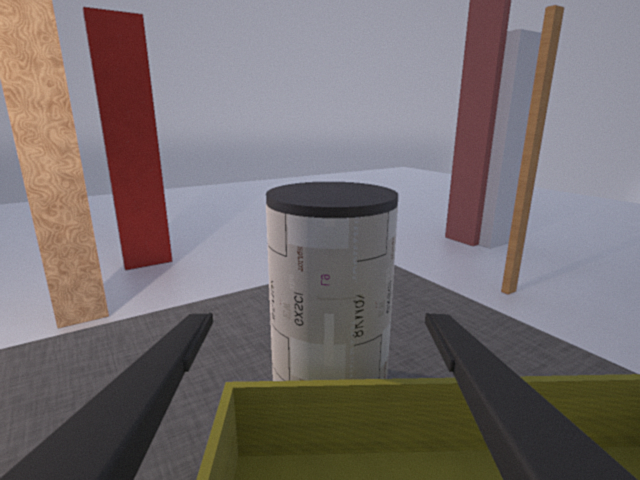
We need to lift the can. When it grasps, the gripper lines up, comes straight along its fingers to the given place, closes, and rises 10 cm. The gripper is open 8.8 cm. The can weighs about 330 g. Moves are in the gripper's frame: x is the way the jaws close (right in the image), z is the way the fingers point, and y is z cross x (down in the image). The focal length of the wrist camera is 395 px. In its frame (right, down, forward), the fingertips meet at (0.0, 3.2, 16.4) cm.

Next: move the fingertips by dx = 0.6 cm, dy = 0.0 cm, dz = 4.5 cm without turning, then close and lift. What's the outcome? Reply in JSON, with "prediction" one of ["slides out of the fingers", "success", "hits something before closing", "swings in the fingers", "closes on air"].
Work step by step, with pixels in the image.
Open fingertips: (247, 275) and (414, 276)
Their height above the table: 7.8 cm
Way in: clear.
The fingers overlap it by 2.8 cm from their tips.
Width at the pads: 6.4 cm
Once gripped, the pads press on it about 10° from head-on.
Weight: about 330 g
Center of mass: (330, 301)
The pads can hold that.
Answer: {"prediction": "success"}
